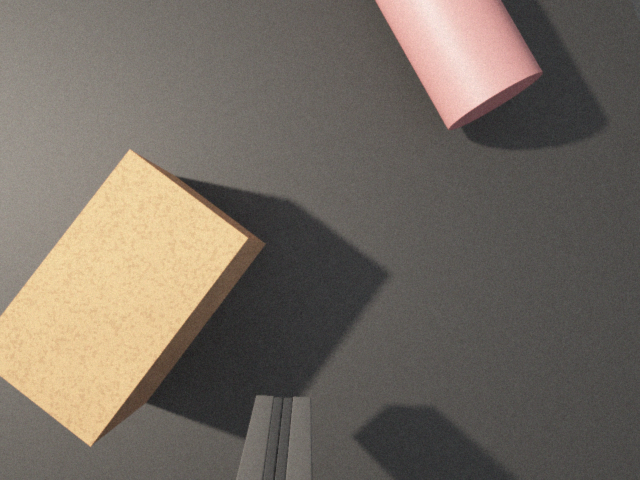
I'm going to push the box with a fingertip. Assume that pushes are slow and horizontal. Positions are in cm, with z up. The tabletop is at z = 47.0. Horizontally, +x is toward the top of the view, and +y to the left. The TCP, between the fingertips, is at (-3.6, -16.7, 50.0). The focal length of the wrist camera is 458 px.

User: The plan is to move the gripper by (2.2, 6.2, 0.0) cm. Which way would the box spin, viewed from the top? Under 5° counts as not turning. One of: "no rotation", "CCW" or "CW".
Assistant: CW

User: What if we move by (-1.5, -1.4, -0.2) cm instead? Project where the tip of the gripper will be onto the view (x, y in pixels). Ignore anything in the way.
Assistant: (332, 466)
